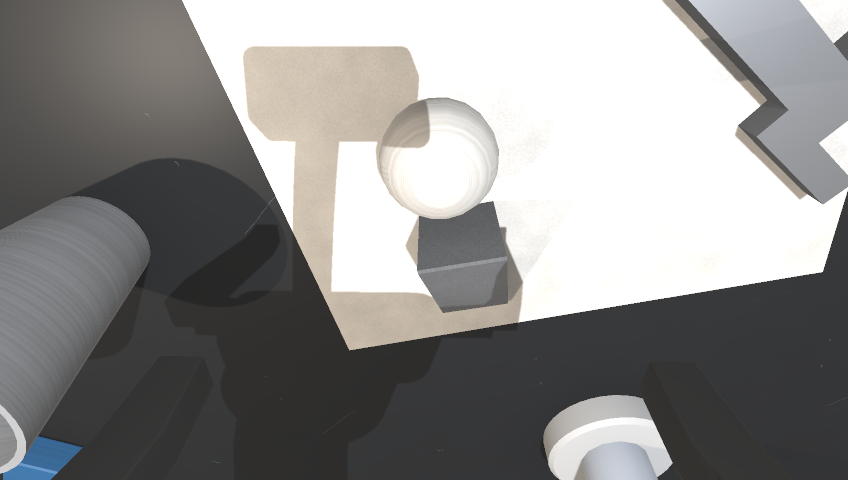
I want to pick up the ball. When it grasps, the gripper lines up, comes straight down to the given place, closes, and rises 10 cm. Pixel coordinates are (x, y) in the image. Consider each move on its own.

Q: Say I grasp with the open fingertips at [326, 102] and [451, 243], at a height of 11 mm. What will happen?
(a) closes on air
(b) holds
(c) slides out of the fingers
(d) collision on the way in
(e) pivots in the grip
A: d

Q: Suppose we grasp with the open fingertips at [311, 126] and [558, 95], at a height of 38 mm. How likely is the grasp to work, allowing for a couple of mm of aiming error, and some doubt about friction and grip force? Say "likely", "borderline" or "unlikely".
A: unlikely

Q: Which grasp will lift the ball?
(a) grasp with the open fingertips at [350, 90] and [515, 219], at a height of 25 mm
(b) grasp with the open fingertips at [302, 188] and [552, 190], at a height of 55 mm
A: (a)

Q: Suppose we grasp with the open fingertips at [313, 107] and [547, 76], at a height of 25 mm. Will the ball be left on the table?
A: Yes.

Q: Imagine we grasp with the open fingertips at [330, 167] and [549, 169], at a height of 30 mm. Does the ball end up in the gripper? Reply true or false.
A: true

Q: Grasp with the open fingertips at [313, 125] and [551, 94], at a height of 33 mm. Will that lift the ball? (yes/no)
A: no

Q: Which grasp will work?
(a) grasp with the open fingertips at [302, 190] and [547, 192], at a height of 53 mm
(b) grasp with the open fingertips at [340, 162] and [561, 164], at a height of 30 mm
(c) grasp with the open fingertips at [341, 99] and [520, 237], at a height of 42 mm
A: (b)
